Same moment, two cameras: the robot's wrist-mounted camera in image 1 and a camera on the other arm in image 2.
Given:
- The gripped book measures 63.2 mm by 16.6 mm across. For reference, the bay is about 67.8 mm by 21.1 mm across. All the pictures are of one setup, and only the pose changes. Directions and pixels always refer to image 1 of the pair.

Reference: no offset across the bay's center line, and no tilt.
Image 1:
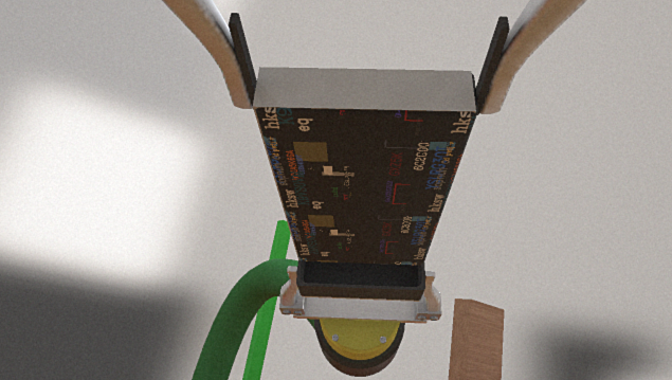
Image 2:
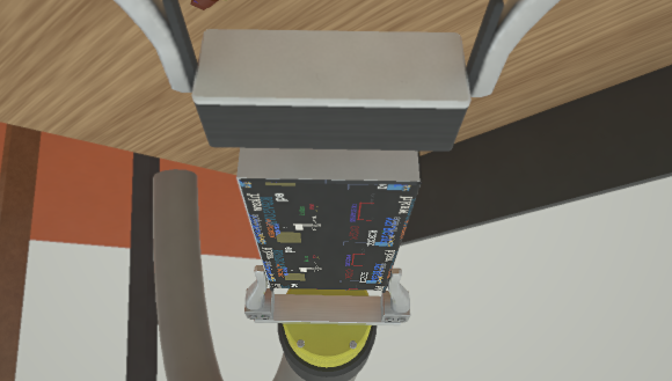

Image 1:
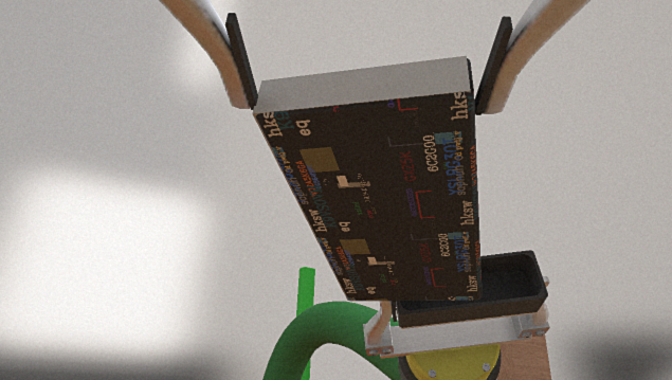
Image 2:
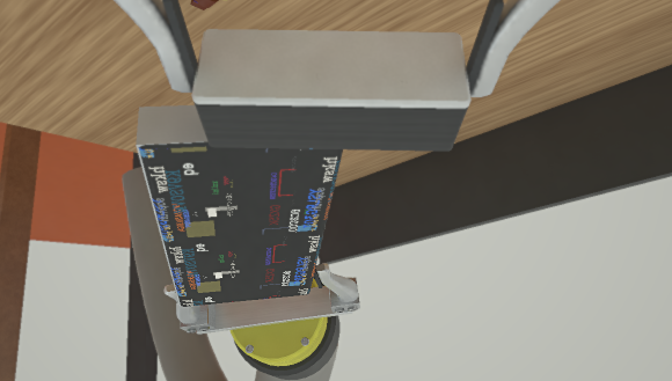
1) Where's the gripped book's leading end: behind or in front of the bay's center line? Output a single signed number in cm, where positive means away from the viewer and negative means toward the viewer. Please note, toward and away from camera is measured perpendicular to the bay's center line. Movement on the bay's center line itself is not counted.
-0.9

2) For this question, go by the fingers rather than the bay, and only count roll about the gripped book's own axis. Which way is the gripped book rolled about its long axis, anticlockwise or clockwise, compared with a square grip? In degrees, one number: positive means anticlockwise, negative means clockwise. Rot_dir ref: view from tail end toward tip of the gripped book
-2

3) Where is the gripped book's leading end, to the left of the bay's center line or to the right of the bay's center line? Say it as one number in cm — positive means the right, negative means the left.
-2.5

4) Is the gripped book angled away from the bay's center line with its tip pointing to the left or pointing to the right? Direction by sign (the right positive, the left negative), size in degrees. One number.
8

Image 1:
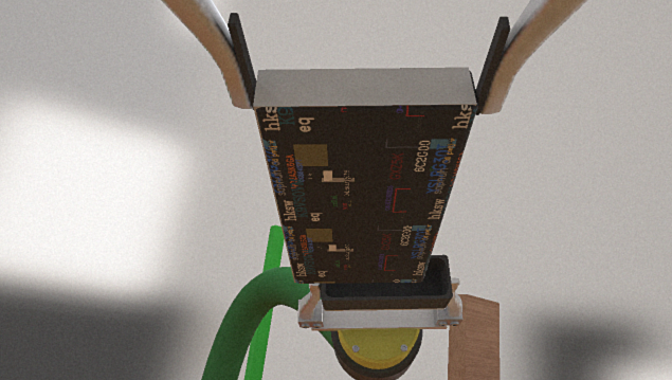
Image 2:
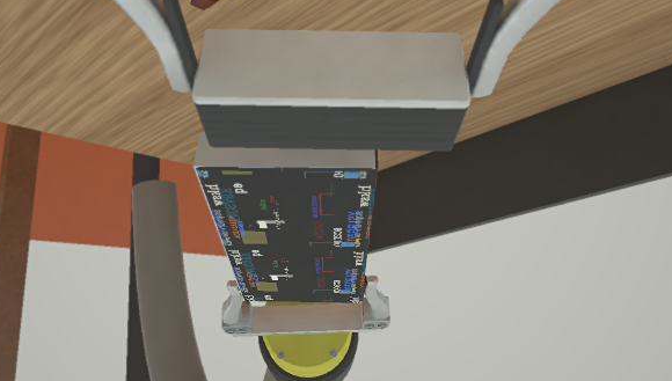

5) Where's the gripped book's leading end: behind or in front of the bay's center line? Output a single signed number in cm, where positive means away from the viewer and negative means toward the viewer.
-0.6

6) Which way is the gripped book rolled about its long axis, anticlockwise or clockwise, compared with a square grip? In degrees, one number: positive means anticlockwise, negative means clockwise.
3

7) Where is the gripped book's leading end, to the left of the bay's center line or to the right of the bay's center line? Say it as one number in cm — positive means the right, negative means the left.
-1.4

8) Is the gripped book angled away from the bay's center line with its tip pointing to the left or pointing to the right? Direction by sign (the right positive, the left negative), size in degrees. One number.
0

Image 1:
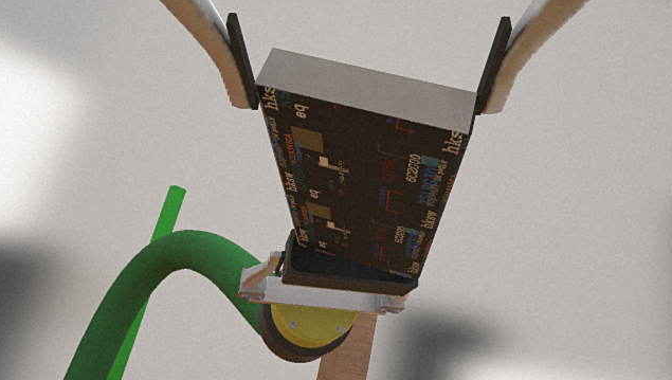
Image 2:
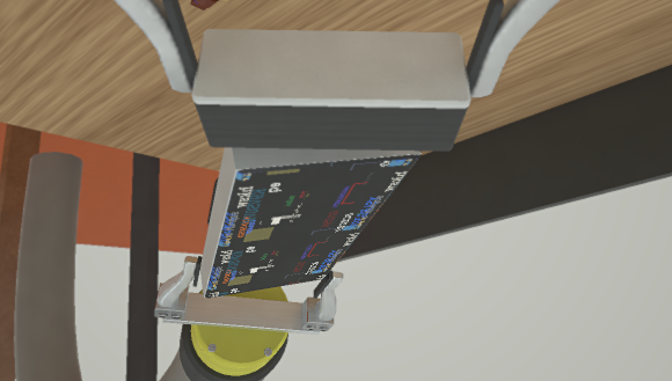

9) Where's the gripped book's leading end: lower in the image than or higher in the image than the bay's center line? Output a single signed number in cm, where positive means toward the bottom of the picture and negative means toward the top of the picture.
-0.1

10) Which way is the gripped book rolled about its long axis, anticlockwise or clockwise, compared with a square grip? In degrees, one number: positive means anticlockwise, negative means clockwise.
-15

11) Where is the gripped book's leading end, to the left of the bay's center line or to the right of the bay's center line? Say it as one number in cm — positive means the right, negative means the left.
0.0

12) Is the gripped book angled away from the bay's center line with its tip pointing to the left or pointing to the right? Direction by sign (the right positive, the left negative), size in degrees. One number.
15

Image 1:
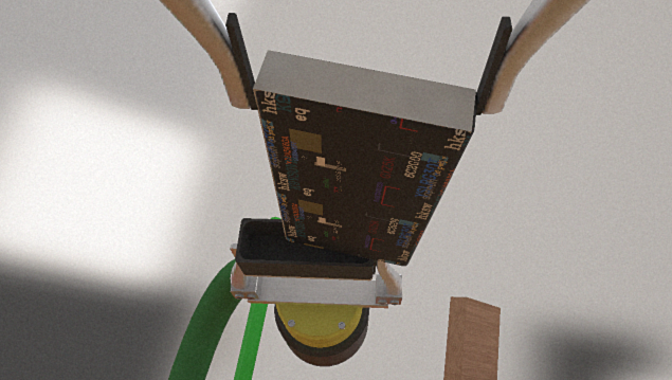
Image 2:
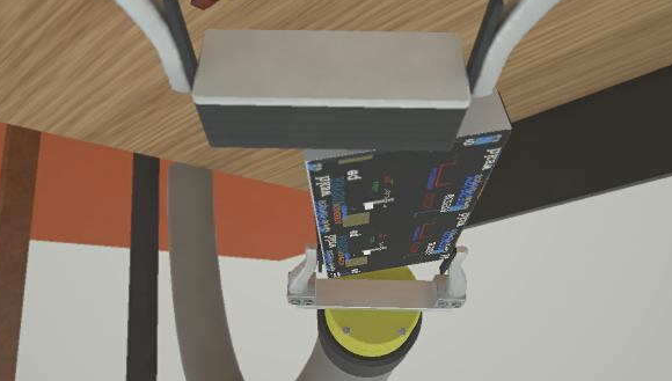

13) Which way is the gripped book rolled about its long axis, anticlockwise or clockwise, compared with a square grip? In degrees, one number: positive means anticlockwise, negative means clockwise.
-10

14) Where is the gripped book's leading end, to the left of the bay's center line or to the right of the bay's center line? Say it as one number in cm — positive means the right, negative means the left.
2.2

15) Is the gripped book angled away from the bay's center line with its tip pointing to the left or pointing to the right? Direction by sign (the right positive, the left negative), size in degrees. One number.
-3

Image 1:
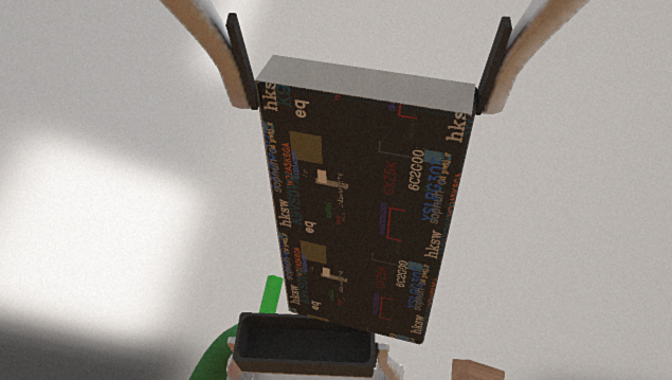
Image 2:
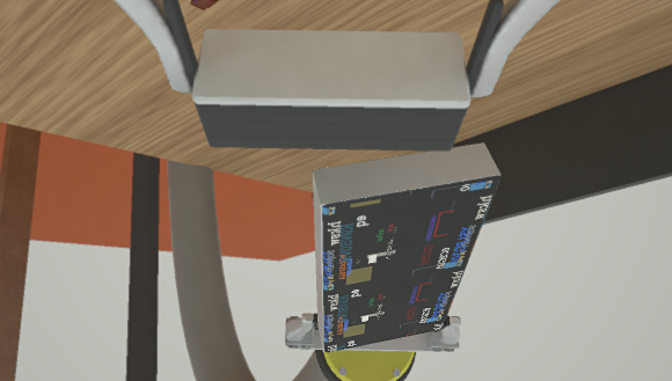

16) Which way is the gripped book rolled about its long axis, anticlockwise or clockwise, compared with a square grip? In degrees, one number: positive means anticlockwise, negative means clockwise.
-12

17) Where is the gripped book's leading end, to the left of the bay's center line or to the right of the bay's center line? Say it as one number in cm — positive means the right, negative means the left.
2.7

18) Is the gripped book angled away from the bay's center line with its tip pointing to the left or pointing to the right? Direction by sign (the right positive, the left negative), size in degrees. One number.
-2
